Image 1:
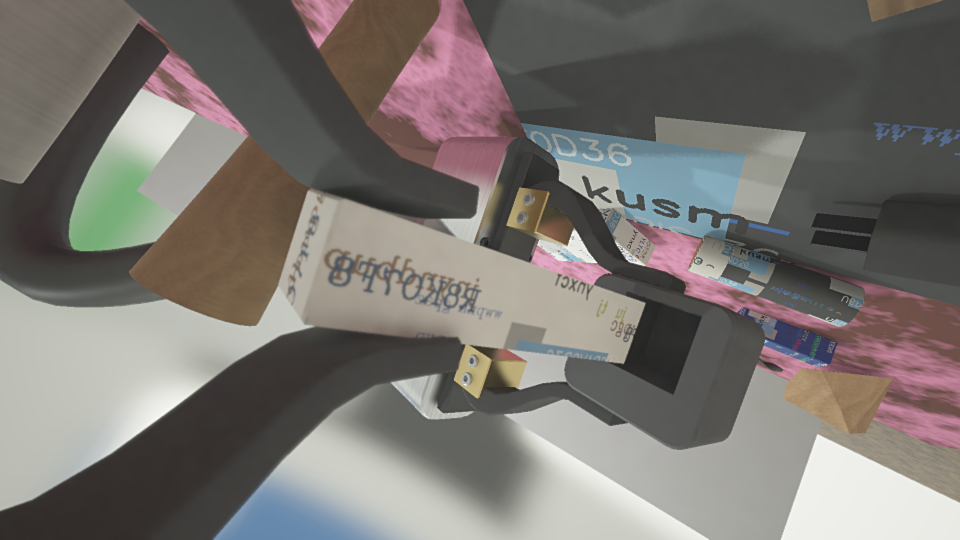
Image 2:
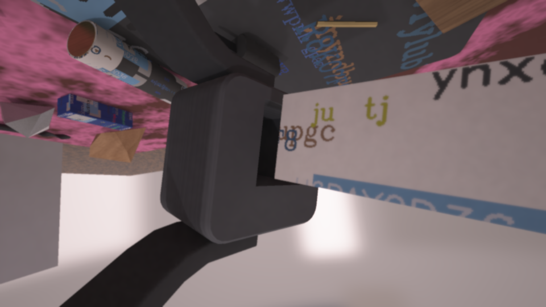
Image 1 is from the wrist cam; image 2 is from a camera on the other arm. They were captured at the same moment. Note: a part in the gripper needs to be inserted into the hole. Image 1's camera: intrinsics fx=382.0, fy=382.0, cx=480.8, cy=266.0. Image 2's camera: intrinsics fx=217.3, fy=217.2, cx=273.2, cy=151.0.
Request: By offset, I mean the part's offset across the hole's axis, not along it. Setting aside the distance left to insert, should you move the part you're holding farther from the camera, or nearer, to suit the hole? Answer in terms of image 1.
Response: Nearer
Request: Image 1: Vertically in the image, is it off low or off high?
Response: High
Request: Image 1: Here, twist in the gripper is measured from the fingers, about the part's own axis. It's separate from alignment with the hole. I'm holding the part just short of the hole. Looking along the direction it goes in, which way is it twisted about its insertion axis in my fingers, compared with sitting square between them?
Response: Clockwise
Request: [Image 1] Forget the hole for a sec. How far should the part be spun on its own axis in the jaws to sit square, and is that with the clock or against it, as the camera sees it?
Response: 10 degrees against the clock
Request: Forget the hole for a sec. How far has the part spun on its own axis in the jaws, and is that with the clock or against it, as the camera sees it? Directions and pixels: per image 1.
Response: 10 degrees with the clock
